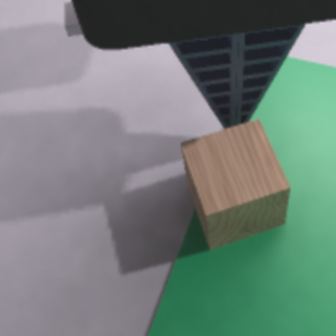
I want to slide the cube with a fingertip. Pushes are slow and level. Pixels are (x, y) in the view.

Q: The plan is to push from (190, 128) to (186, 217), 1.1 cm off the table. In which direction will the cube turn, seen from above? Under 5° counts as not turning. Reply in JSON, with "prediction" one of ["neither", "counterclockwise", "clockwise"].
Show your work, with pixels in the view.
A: In the view, it goes mostly down.
The center of mass is at (234, 184). Projected to the push's height, it's at (234, 193).
The push's line passes left of the center of mass.
Pushing down, left of the center of mass, turns it counterclockwise.
Answer: {"prediction": "counterclockwise"}
